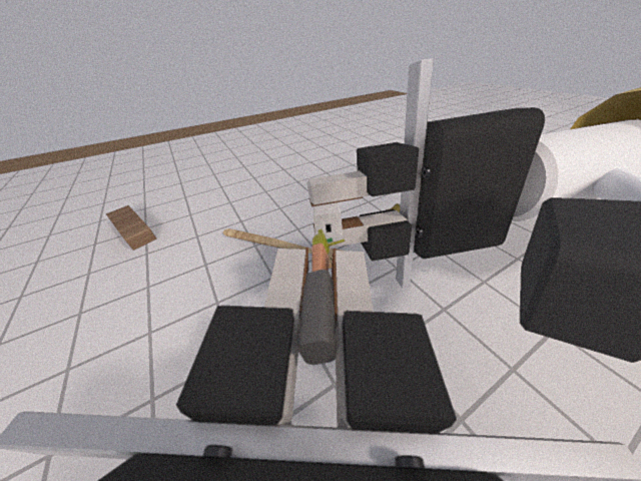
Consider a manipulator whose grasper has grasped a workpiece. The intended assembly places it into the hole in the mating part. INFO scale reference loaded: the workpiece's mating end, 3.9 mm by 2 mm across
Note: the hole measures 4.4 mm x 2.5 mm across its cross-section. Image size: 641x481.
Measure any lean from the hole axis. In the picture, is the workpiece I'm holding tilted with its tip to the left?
No

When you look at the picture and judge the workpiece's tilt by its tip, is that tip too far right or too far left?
The tip is too far right.

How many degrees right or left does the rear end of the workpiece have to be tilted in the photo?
2° right.

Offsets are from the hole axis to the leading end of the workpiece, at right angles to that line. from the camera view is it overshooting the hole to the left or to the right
to the left

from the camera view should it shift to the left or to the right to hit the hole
to the right

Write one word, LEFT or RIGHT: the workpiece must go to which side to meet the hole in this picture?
RIGHT
